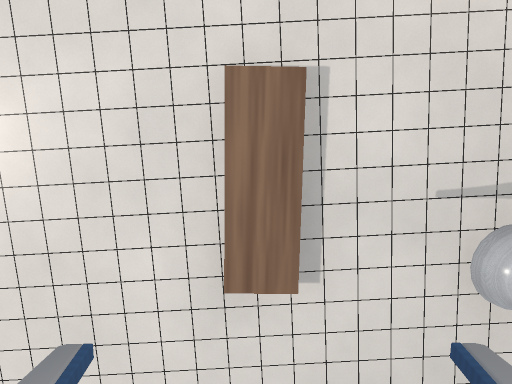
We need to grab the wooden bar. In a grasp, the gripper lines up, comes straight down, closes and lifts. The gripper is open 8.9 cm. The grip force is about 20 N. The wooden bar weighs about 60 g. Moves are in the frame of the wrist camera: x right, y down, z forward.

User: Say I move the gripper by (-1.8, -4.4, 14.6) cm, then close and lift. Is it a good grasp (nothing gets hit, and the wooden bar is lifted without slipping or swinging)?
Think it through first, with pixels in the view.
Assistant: Open fingertips: (157, 183) and (308, 183)
Their height above the table: 0.9 cm
Way in: clear.
The fingers overlap it by 0.8 cm from their tips.
Width at the pads: 4.4 cm
Once gripped, the pads press on it head-on.
Weight: about 60 g
Center of mass: (262, 183), 0.1 cm horizontally from the middle of where it's gripped
The pads can hold that.
Answer: Yes

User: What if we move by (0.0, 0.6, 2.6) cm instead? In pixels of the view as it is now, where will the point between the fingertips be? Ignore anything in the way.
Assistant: (269, 337)

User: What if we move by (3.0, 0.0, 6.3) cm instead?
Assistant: (341, 291)
